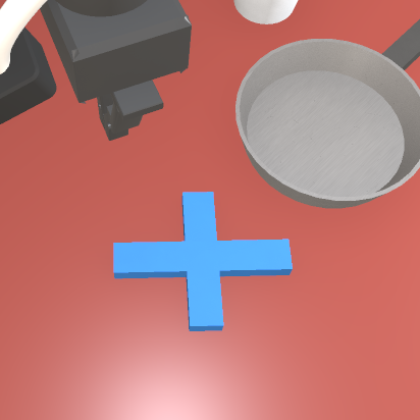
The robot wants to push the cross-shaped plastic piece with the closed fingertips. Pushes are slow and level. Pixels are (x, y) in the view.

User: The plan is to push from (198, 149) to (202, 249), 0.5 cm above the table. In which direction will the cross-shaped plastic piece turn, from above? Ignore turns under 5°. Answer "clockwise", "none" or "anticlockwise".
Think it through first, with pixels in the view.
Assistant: In the view, it goes mostly down.
The center of mass is at (201, 258).
The push's line passes through the center of mass.
Pushing down, through the center of mass, slides it with almost no turn.
Answer: none
